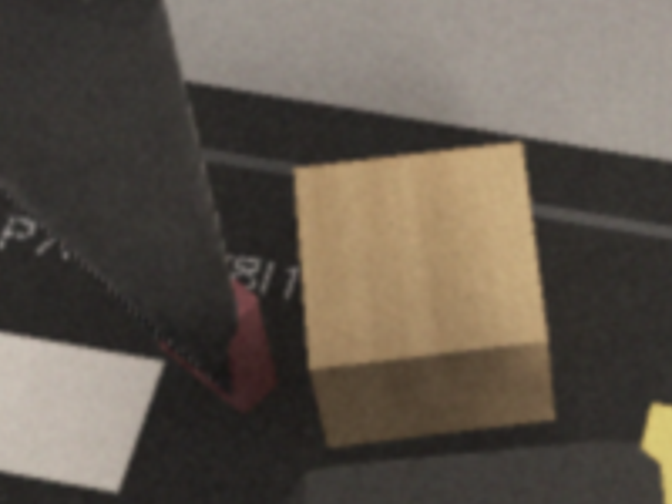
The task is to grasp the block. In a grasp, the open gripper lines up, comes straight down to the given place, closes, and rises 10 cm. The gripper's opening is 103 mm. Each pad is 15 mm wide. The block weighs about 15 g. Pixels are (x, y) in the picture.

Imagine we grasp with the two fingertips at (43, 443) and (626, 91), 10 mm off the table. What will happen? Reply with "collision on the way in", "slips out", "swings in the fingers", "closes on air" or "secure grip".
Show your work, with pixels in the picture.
Way in: clear.
The fingers overlap it by 13 mm from their tips.
Width at the pads: 37 mm
Once gripped, the pads press on it about 10° from head-on.
Weight: about 15 g
Center of mass: (424, 294), 12 mm horizontally from the middle of where it's gripped
The pads can hold that.
Answer: secure grip
